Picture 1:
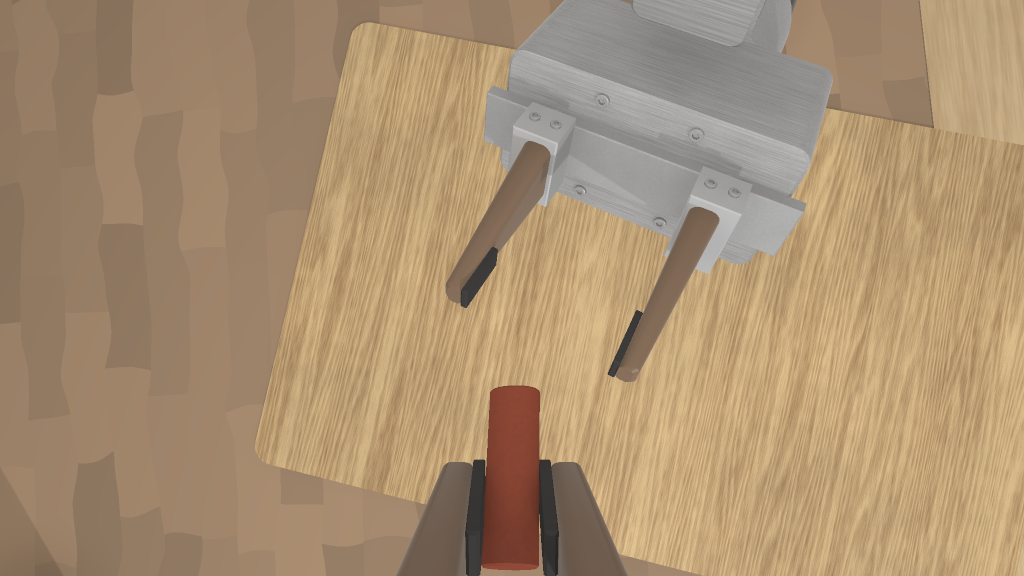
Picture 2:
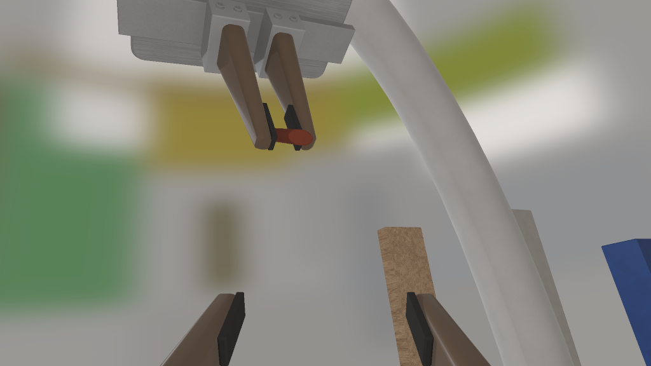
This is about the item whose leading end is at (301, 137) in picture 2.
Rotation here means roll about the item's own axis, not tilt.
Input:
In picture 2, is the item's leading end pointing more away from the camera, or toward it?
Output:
toward

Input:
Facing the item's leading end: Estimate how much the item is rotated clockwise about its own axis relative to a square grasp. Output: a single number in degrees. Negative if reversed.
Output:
9

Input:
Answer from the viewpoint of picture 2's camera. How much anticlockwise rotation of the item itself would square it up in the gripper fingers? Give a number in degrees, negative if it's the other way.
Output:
9
